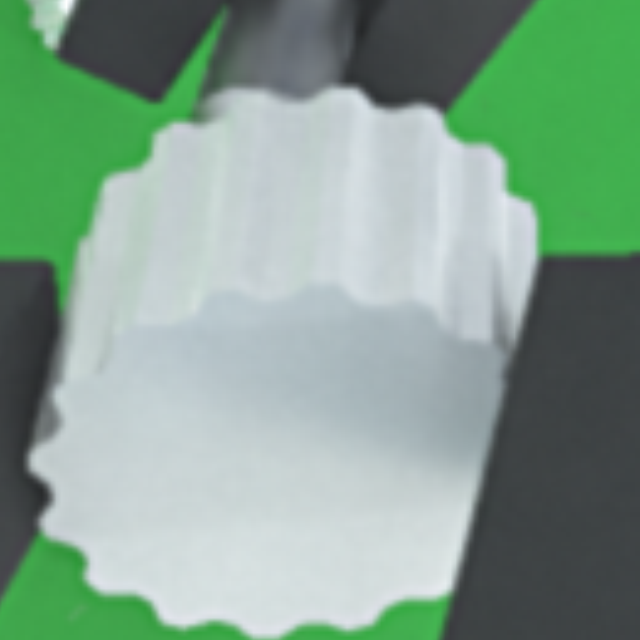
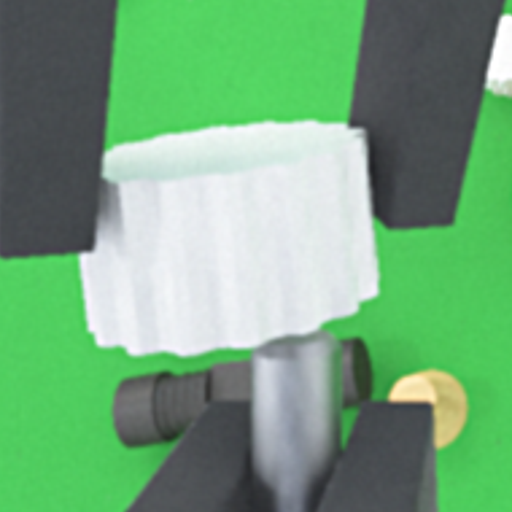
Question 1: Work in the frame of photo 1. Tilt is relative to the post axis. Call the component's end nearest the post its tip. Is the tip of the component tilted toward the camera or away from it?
away
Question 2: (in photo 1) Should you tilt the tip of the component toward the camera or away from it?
toward
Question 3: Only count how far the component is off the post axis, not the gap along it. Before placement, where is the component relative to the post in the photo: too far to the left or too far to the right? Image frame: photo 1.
It's too far to the right.
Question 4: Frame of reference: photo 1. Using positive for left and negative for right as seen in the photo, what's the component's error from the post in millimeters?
-4.6 mm
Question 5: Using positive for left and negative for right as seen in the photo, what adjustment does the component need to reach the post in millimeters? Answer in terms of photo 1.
+4.6 mm
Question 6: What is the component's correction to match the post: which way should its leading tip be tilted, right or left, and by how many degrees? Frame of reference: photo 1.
Right, 5 degrees
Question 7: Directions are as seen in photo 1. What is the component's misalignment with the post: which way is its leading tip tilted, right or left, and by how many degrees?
Left, 5 degrees
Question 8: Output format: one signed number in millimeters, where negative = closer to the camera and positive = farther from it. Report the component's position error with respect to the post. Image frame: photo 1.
5.0
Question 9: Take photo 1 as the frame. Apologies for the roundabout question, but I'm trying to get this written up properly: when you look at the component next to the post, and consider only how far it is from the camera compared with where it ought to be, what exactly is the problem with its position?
It's too far from the camera
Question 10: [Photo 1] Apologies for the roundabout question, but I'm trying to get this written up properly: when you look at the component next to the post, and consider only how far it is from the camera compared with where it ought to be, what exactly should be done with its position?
Move it closer to the camera
